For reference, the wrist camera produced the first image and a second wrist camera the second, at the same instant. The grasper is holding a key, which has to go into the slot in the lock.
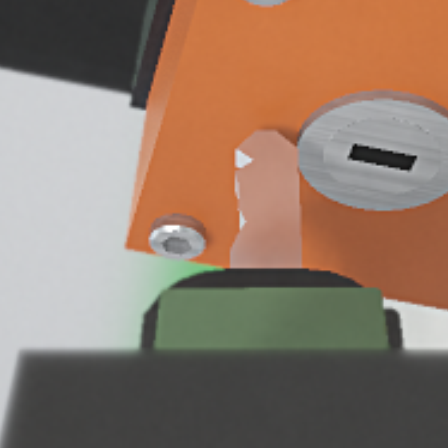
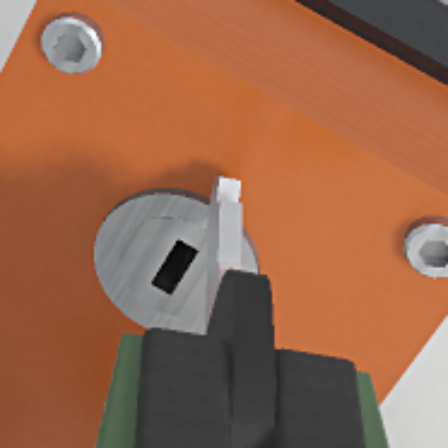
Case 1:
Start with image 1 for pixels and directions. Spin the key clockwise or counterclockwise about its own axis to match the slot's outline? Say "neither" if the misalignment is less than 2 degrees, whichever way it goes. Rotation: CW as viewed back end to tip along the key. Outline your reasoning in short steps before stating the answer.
Across its tip, its midline runs from (256, 138) to (275, 138)
Matched to the slot, that would run from (256, 136) to (274, 140)
So it's rolled about 14° counterclockwise
=> Clockwise
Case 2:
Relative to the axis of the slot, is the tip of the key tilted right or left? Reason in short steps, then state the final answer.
Tip at (265, 138)
20 mm back along its center line: (266, 279)
If it were straight, that would be at (255, 310)
The difference has a component of 11.3 px right
At about 10.86 px/mm, that's 11.3 / 10.86 = 1.0 mm
Its back end leans asin(1.0 / 20) = 3° that way, so its tip points left
=> Left
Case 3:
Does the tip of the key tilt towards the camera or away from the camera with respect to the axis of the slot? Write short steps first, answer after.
Tip at (265, 138)
20 mm back along its center line: (266, 279)
If it were straight, that would be at (255, 310)
The difference has a component of 26.8 px towards the camera
At about 6.3 px/mm, that's 26.8 / 6.3 = 4.3 mm
Its back end leans asin(4.3 / 20) = 12° that way, so its tip points away from the camera
=> Away
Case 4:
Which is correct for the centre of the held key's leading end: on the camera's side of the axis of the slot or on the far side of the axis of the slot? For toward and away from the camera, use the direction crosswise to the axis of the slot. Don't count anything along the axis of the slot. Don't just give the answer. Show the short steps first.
Image 1: tip at (265, 138), slot at (382, 157)
Image 2: tip at (224, 184), slot at (174, 267)
Let g be the gap along the axis, d the offset away from image 1's camera, and s the offset to the right in image 1
s ≈ -12.4 mm
In image 1 it looks -2.0 mm out along the axis: 0.78 g + 0.62 d + 0.04 s = -2.0
In image 2 it looks 1.8 mm across the axis (right is positive): -1.0 d + 0.1 s = 1.8
Solving: g = 0.5 mm, d = -3.0 mm
=> Camera's side
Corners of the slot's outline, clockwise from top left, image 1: (353, 143), (417, 156), (410, 171), (347, 158)
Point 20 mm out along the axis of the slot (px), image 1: (388, 329)
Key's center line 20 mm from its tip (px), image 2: (225, 325)
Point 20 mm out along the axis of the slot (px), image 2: (126, 396)
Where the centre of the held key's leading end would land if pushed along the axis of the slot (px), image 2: (224, 181)
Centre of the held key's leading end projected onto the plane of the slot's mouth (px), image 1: (265, 135)
